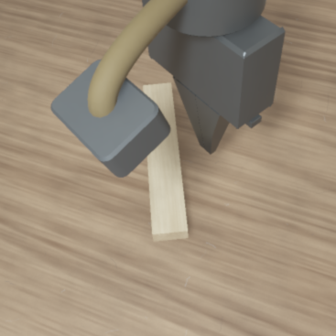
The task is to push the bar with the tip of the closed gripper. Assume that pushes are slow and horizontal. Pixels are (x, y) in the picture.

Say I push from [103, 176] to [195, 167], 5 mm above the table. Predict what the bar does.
It slides, and turns counterclockwise by about 30° (seen from above).
